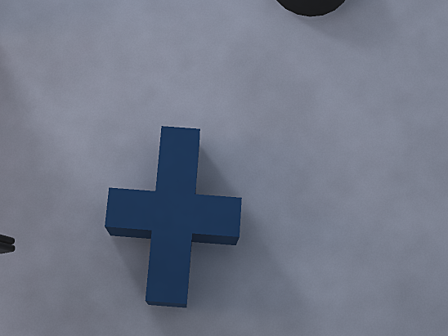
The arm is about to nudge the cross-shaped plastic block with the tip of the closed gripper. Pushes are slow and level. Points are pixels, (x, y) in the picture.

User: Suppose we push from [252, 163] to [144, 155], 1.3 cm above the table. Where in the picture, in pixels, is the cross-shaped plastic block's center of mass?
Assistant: [174, 217]

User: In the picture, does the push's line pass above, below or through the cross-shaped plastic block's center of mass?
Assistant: Above it

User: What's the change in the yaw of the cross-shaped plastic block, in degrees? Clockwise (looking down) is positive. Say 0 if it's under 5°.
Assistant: -46
